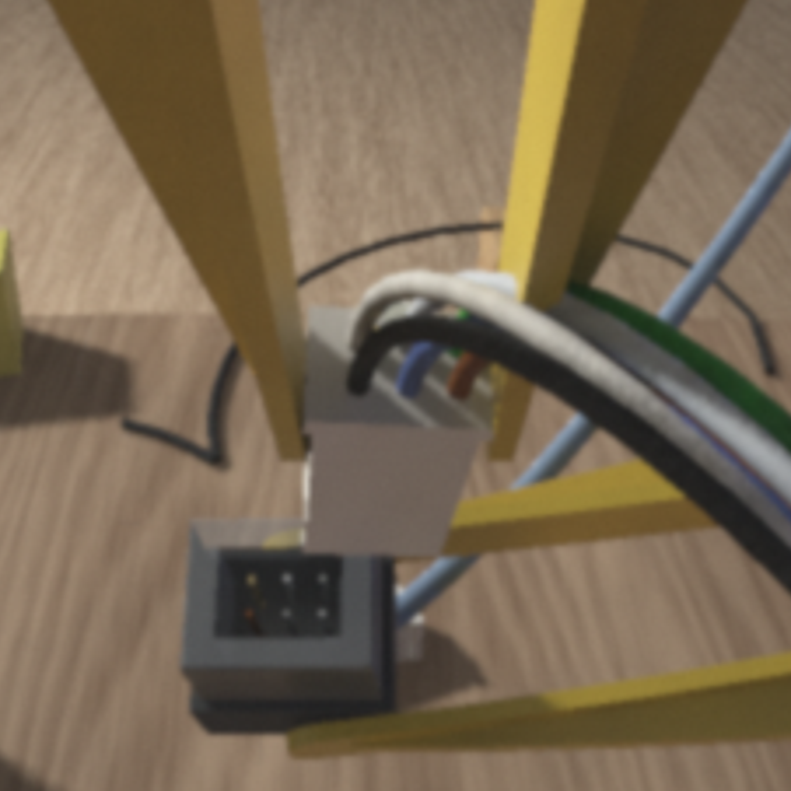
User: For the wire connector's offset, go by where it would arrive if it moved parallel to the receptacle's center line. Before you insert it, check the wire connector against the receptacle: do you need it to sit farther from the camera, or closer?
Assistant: Closer
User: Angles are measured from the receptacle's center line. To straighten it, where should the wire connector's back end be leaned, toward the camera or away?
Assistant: It should be leaned away from the camera.
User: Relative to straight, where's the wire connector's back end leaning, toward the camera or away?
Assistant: It's leaning toward the camera.
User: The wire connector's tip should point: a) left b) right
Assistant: b
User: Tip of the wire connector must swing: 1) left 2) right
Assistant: 2
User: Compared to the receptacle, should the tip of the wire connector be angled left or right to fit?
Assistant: Right.
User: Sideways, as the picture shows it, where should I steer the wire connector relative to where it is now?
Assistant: Further left
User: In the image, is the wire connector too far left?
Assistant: No
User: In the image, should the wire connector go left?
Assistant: Yes
